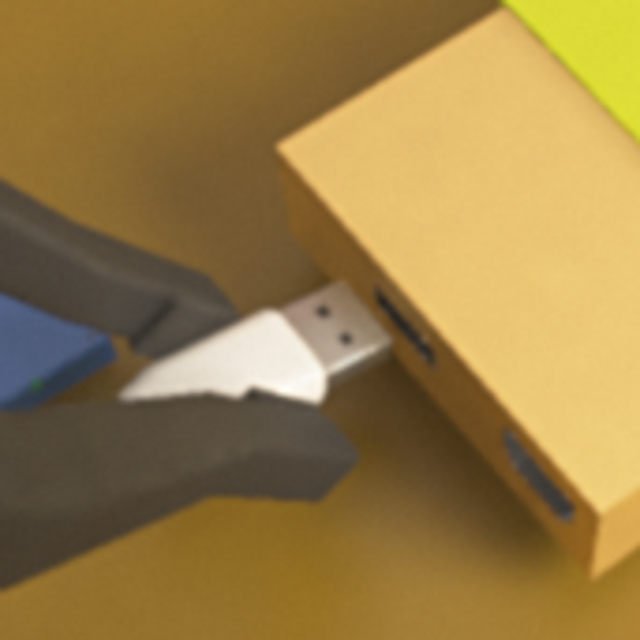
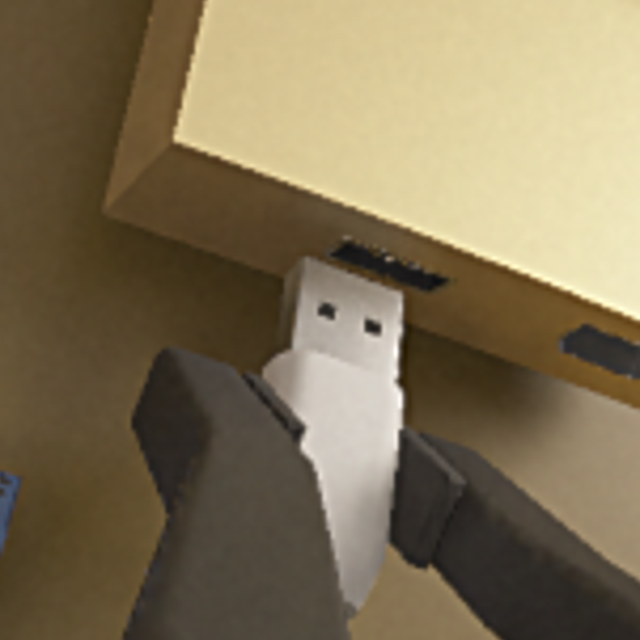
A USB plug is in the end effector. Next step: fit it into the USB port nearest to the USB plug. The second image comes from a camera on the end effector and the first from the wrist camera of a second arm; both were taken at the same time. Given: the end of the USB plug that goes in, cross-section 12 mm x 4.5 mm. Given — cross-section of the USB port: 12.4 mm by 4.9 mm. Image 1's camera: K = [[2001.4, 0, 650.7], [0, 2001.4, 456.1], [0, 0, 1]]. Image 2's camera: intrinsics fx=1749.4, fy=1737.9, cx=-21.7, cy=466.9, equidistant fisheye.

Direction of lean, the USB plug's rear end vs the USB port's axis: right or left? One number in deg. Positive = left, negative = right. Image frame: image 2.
-4
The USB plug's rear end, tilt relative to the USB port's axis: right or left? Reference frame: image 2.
right
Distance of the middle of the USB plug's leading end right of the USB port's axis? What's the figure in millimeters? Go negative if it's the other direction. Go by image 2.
-4.3
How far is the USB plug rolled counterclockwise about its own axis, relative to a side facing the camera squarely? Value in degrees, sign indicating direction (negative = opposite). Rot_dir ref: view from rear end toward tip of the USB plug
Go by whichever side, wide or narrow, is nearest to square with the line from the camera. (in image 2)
-24
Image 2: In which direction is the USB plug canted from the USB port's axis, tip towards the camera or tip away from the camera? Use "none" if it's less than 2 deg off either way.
away
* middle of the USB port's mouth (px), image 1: (405, 327)
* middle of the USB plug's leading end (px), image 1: (365, 318)
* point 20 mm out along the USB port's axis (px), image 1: (287, 405)
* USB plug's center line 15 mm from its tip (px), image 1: (276, 363)
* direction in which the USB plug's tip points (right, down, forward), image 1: [0.74, -0.44, 0.51]
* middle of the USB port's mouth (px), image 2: (389, 267)
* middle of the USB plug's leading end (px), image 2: (345, 283)
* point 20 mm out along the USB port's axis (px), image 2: (356, 443)
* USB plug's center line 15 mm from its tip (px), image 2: (330, 406)
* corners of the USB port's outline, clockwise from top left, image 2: (328, 255), (348, 241), (451, 280), (429, 292)
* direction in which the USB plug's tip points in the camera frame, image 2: [0.20, -0.88, 0.44]
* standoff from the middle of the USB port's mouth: 3.4 mm
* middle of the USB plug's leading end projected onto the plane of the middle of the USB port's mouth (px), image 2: (350, 253)
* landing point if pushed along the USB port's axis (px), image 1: (385, 305)
